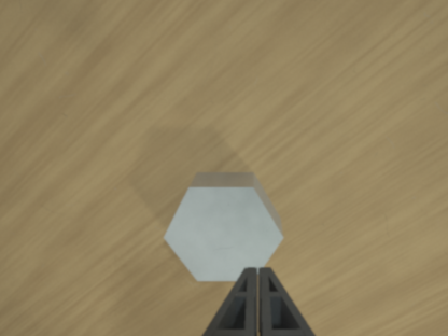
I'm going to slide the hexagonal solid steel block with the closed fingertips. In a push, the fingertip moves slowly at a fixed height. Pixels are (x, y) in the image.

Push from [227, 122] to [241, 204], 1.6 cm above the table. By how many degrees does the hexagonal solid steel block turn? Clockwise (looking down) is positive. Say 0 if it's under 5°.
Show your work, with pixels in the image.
In the image, it goes mostly down.
The center of mass is at [225, 227].
The push's line passes right of the center of mass.
Pushing down, right of the center of mass, turns it clockwise.
Answer: 6
